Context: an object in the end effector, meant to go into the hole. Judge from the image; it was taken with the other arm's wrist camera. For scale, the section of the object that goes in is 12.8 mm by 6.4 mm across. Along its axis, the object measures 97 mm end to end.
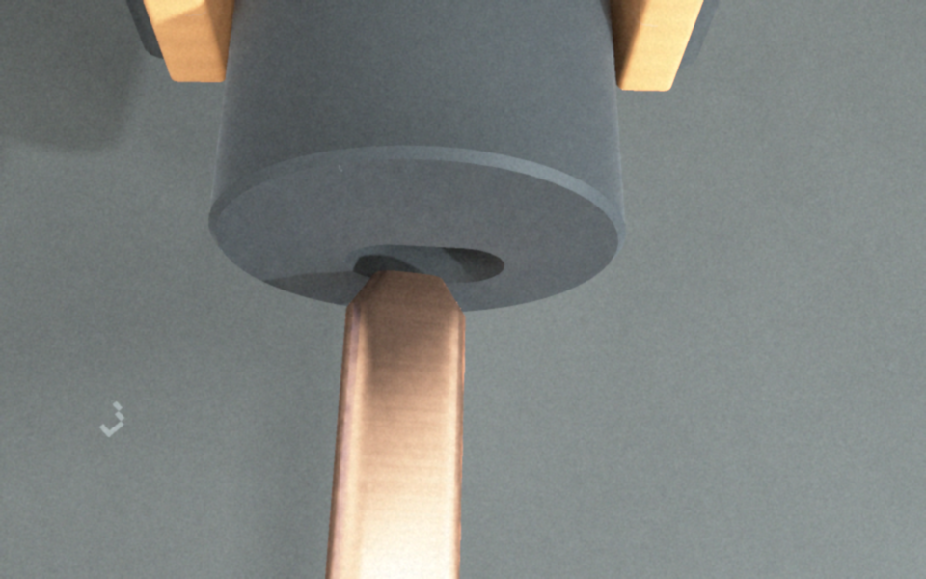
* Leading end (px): (407, 278)
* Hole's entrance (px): (424, 265)
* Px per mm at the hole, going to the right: 9.6
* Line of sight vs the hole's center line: 69 degrees
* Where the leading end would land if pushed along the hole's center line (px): (408, 276)
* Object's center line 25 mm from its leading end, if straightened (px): (400, 519)
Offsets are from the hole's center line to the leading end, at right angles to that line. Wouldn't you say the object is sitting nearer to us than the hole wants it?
No
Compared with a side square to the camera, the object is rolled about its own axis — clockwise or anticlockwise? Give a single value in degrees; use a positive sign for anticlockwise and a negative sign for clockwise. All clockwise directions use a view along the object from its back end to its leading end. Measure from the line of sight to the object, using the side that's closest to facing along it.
-10
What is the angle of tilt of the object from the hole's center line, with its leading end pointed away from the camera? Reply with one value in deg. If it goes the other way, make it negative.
1
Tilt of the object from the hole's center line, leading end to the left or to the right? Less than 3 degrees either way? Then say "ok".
ok
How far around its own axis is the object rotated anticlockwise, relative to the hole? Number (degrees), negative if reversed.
-8
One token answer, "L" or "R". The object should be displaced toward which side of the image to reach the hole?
R
